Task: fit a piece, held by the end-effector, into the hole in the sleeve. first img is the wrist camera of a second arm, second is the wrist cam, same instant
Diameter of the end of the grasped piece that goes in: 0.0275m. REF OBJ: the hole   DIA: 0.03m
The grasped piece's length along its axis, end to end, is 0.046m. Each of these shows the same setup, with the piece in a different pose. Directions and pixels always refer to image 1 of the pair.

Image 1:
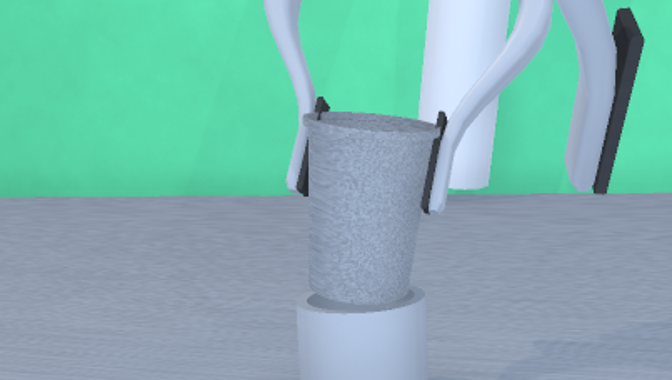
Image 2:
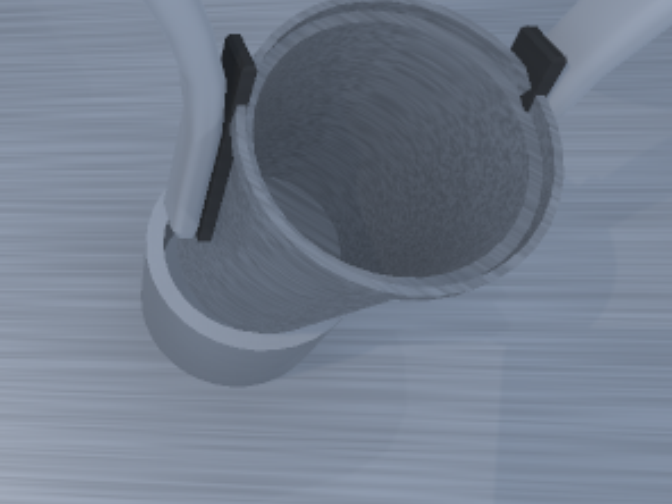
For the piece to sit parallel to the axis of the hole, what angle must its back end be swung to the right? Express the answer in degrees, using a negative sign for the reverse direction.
-7
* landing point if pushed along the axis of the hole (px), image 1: (359, 298)

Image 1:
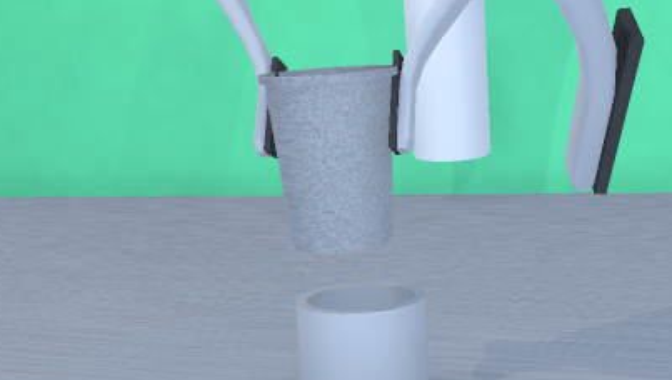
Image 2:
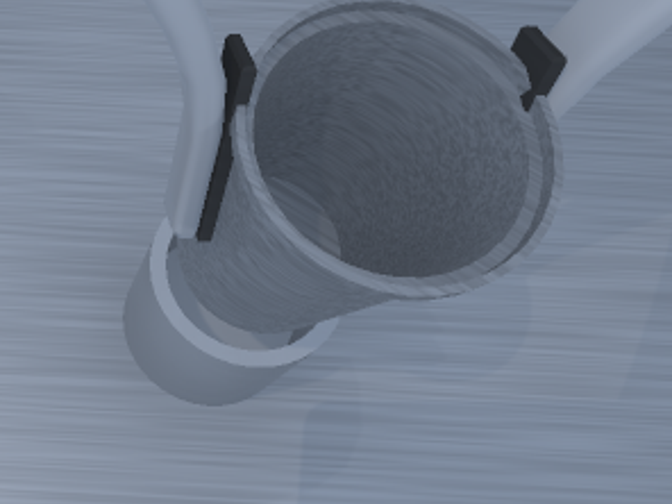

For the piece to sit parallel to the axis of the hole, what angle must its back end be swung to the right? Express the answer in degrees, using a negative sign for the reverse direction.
2
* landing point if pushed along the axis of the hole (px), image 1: (346, 298)
